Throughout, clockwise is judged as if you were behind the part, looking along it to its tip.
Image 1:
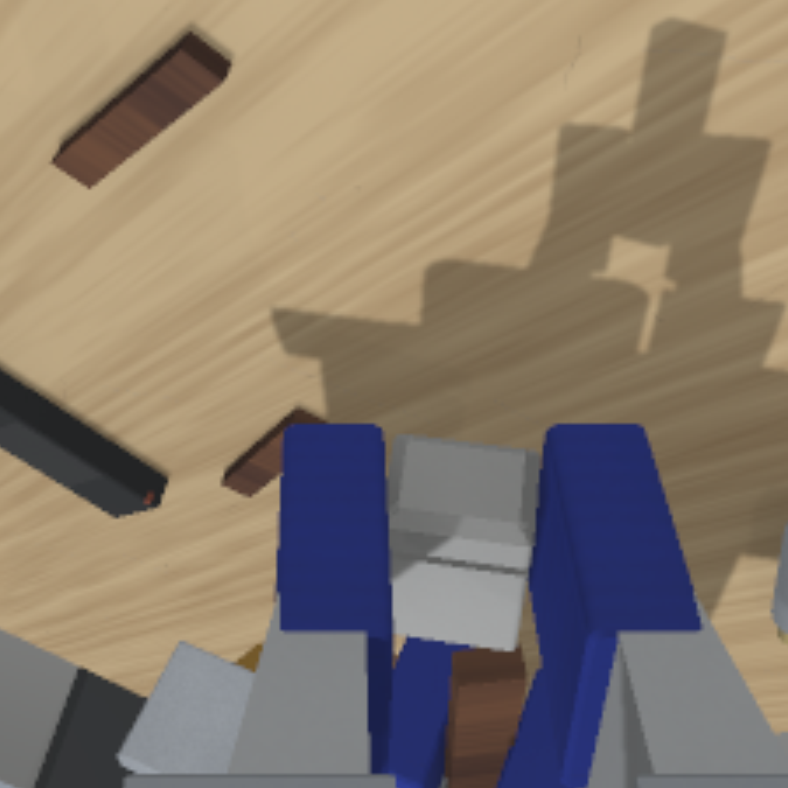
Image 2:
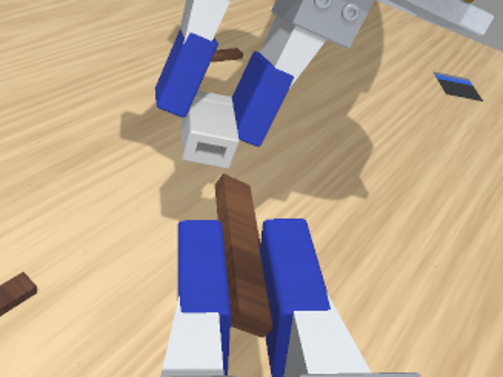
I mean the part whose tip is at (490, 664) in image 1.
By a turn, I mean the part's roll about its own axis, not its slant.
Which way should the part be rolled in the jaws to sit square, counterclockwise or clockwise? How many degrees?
Counterclockwise, 30.4°
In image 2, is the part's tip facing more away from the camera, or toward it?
Away
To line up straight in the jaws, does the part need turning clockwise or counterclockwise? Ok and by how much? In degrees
Counterclockwise, 30.4°
